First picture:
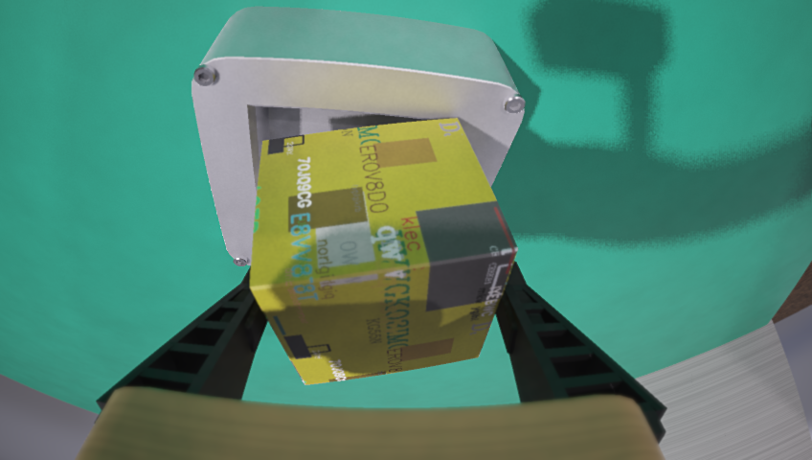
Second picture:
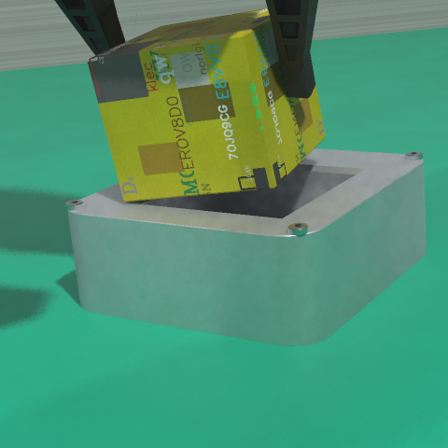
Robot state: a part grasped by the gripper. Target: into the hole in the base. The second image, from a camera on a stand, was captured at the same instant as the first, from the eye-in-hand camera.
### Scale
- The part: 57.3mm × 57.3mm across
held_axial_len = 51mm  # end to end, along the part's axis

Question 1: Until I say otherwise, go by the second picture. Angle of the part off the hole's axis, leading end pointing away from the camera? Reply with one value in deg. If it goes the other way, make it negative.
1
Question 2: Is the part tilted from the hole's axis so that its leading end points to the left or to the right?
right
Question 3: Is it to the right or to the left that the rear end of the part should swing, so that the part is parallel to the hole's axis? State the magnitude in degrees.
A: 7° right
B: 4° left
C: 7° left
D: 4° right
A
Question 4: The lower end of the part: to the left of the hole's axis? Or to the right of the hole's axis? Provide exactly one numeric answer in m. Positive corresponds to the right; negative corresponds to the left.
-0.0067
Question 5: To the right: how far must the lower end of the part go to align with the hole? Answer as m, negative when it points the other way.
0.0067
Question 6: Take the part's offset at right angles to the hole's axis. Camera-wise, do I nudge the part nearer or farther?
nearer
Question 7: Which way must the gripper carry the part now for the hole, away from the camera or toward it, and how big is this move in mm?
Toward the camera, 2.6 mm.
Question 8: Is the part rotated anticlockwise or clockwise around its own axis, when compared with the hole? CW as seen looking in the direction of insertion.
anticlockwise
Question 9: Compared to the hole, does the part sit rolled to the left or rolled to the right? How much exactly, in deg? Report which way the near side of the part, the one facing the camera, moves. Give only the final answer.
10° right
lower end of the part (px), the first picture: (366, 196)
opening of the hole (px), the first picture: (345, 185)
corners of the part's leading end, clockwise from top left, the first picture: (262, 139), (456, 116), (443, 239), (298, 259)
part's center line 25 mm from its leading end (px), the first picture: (376, 255)
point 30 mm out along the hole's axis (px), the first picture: (343, 258)
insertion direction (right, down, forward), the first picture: [-0.07, -0.79, 0.61]
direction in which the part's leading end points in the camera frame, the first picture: [-0.18, -0.74, 0.64]
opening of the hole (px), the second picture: (248, 185)
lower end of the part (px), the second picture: (228, 169)
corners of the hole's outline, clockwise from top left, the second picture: (133, 201), (223, 160), (358, 169), (279, 216)
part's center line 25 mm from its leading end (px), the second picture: (213, 102)
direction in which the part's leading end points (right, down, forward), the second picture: [0.20, 0.93, 0.31]
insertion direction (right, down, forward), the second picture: [0.07, 0.95, 0.30]
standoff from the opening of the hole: 0.0060 m
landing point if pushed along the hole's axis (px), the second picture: (230, 185)
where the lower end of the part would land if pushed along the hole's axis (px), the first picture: (366, 183)
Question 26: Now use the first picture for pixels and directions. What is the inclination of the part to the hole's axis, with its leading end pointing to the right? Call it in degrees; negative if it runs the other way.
-6
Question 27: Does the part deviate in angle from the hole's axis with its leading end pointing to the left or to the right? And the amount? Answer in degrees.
6° left
